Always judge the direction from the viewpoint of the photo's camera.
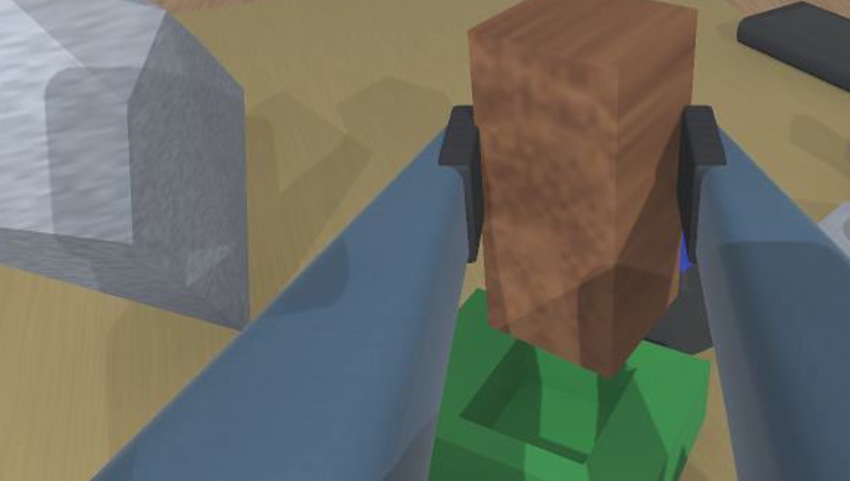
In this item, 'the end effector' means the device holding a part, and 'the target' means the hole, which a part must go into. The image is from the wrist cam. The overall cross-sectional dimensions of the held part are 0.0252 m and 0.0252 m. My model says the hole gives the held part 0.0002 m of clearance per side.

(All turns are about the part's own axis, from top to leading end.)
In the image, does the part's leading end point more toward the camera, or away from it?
Away
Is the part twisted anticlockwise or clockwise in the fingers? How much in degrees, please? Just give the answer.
31° clockwise
